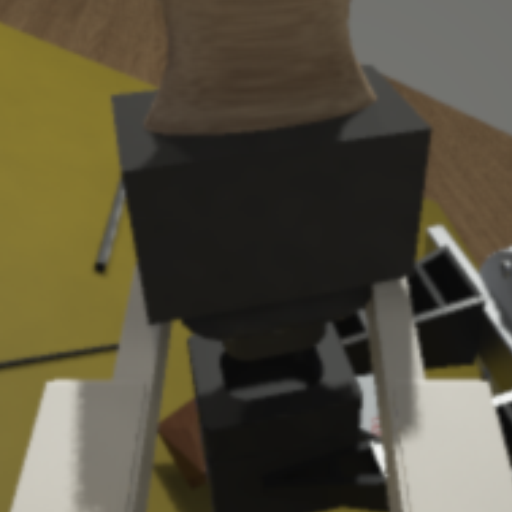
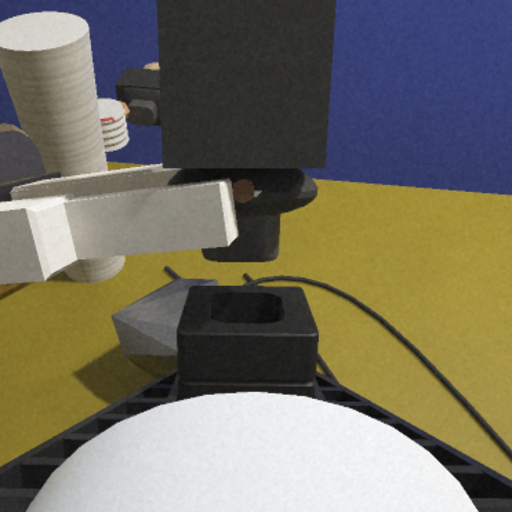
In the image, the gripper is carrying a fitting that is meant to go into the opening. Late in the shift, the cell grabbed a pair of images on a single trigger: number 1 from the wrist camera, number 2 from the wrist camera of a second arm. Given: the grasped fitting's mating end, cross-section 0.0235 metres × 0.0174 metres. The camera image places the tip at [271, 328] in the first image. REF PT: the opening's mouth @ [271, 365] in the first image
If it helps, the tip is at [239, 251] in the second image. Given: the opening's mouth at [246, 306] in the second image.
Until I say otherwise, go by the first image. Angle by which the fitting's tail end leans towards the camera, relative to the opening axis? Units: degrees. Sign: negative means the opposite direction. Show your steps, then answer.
Tip at [271, 328]
50 mm back along its center line: [264, 128]
If it were straight, that would be at [264, 128]
The difference has a component of 0.0 px closer to the camera
At about 2.54 px/mm, that's 0.0 / 2.54 = 0.0 mm
Its tail end leans asin(0.0 / 50) = 0° that way
Answer: 0
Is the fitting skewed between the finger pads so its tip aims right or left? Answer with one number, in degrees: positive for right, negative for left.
+2
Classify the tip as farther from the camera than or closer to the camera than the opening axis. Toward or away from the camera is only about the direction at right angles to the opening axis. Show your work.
The first image: tip at [271, 328], opening at [271, 365]
The second image: tip at [239, 251], opening at [246, 306]
Let g be the gap along the axis, d the offset away from the first image's camera, and s the offset to the right in the first image
s ≈ 0.4 mm
In the first image it looks 8.0 mm out along the axis: 0.69 g + 0.73 d = 8.0
In the second image it looks 13.0 mm out along the axis: 0.95 g - 0.05 d - 0.31 s = 13.0
Solving: g = 13.7 mm, d = -2.0 mm
Answer: Closer
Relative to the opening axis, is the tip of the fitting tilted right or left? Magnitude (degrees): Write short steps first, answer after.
Tip at [271, 328]
50 mm back along its center line: [264, 128]
If it were straight, that would be at [264, 128]
The difference has a component of 0.0 px right
At about 5.5 px/mm, that's 0.0 / 5.5 = 0.0 mm
Its tail end leans asin(0.0 / 50) = 0° that way
Answer: 0°
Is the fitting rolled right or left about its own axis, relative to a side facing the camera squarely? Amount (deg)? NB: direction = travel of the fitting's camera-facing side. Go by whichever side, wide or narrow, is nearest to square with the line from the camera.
12° right
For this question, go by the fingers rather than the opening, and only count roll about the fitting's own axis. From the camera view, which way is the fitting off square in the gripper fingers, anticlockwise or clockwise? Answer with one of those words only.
anticlockwise
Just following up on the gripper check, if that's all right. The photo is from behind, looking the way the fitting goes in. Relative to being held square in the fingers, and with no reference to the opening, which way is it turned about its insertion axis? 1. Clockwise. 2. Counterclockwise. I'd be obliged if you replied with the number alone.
2
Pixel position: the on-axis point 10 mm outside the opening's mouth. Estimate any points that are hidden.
[270, 334]
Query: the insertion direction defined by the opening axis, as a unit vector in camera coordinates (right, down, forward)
[0.01, 0.81, 0.59]
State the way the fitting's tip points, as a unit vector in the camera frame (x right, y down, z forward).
[0.01, 0.81, 0.59]
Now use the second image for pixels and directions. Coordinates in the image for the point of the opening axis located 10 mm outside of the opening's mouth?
[247, 266]
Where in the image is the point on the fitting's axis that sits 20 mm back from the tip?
[240, 162]
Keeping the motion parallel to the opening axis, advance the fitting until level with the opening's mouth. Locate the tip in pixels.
[238, 306]
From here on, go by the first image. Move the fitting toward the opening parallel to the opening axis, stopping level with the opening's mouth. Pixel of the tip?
[273, 370]
